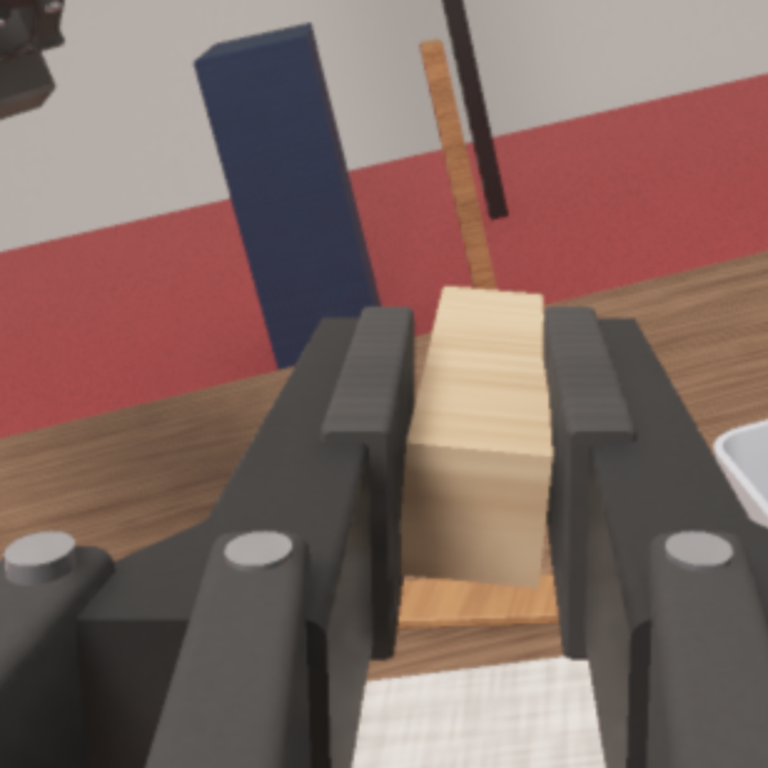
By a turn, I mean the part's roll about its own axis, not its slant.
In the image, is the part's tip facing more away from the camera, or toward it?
Away
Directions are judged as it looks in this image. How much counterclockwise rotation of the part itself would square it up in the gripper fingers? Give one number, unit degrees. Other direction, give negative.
5
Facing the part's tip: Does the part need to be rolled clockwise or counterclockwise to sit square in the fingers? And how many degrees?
5° clockwise
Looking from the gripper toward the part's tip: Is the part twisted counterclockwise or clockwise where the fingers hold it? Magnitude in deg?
5° clockwise
